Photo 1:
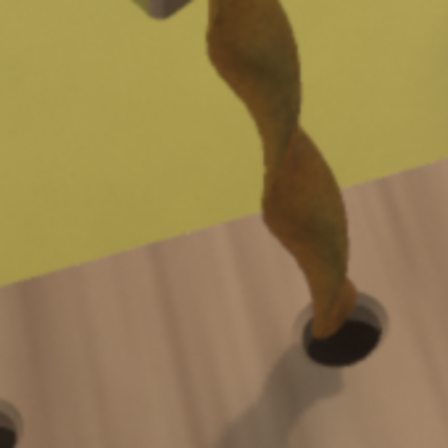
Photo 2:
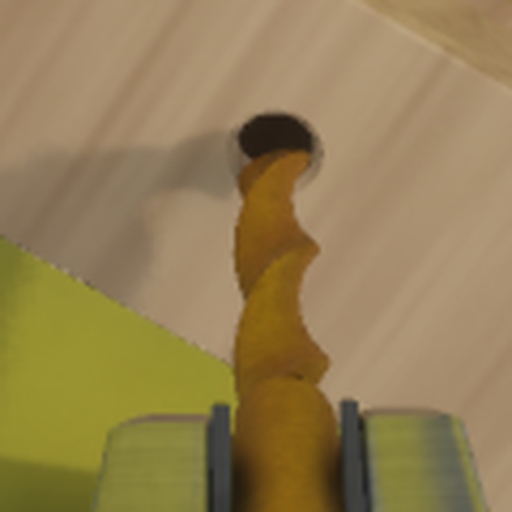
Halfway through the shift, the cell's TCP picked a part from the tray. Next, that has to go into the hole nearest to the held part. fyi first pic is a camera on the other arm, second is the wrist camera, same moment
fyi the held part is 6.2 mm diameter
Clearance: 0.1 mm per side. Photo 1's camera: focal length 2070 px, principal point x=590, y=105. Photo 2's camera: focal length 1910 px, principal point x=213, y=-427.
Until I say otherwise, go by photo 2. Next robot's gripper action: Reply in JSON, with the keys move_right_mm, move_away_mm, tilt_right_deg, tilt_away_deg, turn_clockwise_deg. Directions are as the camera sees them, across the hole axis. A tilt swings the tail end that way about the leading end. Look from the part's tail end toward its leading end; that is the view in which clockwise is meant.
{"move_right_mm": 0.0, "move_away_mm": 0.0, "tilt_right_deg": -3, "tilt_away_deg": 8, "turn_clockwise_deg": 0}
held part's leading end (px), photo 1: x=334, y=310
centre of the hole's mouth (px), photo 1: x=340, y=329
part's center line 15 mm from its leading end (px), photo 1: x=289, y=167
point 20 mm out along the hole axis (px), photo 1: x=295, y=161
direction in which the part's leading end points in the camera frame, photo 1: [0.14, 0.77, 0.63]
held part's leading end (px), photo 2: x=273, y=169
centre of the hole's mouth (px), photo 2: x=274, y=153
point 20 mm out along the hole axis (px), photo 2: x=265, y=309
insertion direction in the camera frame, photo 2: [0.06, -0.25, 0.97]
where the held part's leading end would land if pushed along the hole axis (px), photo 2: x=274, y=152
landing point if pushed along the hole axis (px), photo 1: x=339, y=329

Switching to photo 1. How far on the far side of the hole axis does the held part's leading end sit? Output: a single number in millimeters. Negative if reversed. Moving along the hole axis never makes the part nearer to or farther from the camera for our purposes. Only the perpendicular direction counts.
0
